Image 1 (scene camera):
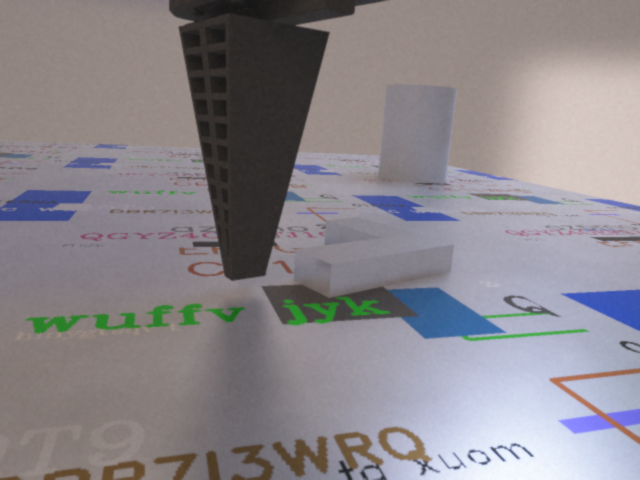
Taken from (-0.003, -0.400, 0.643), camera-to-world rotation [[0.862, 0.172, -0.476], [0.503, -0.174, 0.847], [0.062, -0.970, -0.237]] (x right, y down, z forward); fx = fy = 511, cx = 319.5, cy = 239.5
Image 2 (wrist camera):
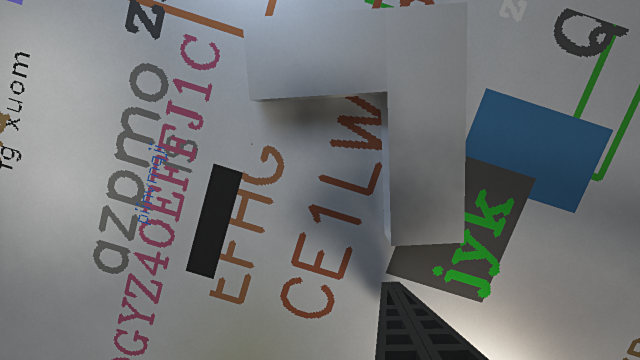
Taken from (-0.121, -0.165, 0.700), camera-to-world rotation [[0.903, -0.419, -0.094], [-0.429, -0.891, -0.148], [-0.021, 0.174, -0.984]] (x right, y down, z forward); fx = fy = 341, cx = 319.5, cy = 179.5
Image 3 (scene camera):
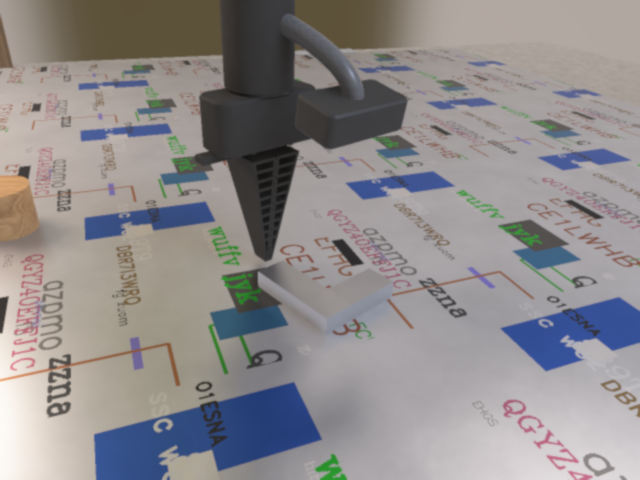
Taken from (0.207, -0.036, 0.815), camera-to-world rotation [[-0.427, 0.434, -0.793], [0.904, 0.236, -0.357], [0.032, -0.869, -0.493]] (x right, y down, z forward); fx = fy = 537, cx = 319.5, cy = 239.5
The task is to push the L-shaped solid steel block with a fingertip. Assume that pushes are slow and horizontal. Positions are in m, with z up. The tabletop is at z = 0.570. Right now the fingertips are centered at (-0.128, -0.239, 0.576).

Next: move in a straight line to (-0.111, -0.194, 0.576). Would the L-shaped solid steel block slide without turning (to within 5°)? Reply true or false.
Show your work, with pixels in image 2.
The push goes from (390, 299) to (386, 180).
In image 2, it goes mostly up.
The center of mass is at (383, 105).
The push's line passes through the center of mass.
Pushing up, through the center of mass, slides it with almost no turn.
Answer: true
